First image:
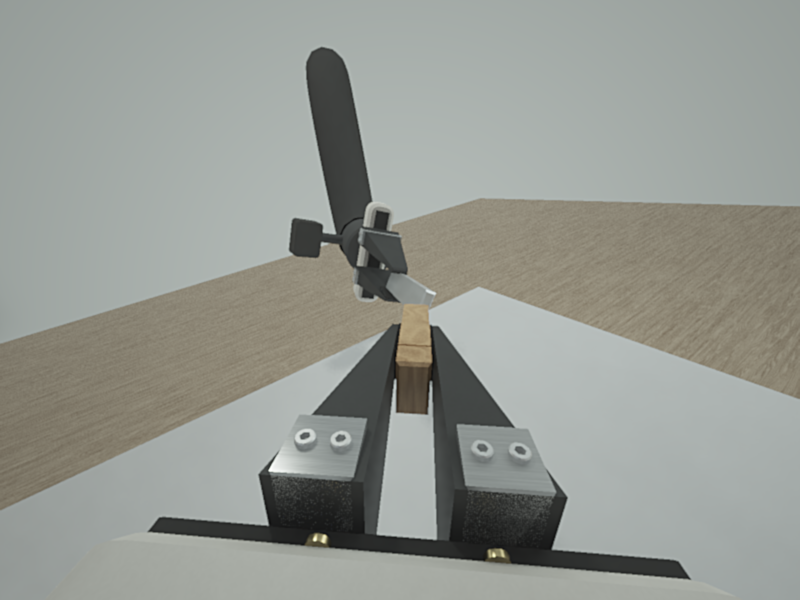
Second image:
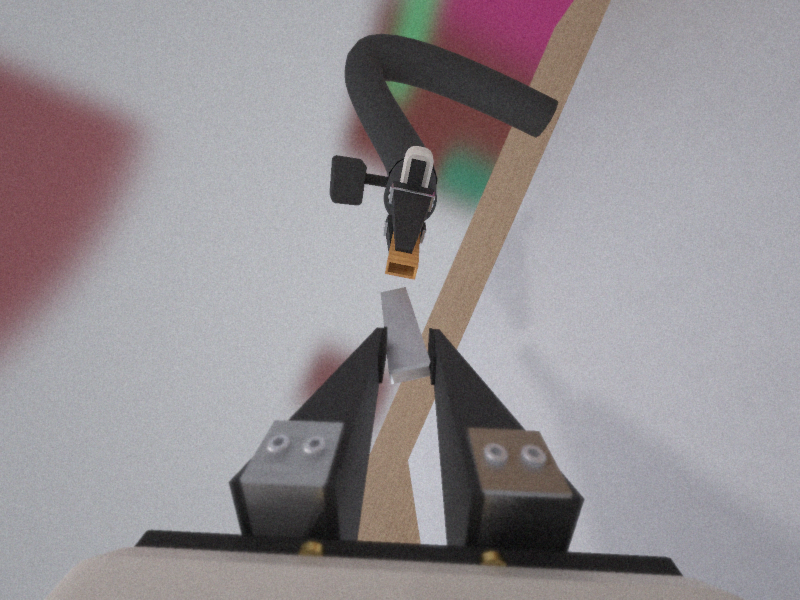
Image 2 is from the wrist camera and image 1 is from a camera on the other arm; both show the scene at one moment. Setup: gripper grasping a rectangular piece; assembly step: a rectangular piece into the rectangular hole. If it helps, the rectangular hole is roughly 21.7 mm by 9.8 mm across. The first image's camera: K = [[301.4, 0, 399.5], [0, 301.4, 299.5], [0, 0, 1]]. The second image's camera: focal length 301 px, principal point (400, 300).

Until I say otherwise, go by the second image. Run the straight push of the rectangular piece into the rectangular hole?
Not yet. Swing the rectangular piece's tail end 8 deg left and 17 deg to the far side, pivoting on its leading end. Roll it 21 deg clockwise, as seen from its tail end. Move the rectangular piece 3 mm right and 6 mm to the near side. Then guide it straight in.
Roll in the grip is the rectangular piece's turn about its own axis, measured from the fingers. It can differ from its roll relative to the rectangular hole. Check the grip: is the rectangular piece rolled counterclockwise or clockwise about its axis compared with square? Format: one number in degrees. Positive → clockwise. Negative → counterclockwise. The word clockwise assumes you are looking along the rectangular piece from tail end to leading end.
-12
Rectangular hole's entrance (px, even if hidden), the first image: (415, 324)
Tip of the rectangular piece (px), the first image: (425, 305)
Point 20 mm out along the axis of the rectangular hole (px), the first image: (416, 311)
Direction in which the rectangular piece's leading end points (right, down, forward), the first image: [0.24, 0.24, -0.94]
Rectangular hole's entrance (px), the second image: (401, 270)
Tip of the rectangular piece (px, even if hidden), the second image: (394, 293)
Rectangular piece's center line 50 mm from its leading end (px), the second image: (400, 323)
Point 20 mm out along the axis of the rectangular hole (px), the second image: (399, 284)
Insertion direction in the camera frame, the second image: [0.08, -0.62, 0.78]
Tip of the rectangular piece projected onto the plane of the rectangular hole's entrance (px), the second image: (396, 275)
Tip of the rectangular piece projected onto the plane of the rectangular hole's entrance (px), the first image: (426, 320)
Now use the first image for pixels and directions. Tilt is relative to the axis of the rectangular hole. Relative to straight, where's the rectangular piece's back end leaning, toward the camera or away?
It's leaning away from the camera.
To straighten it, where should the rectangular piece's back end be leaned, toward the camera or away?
It should be leaned toward the camera.
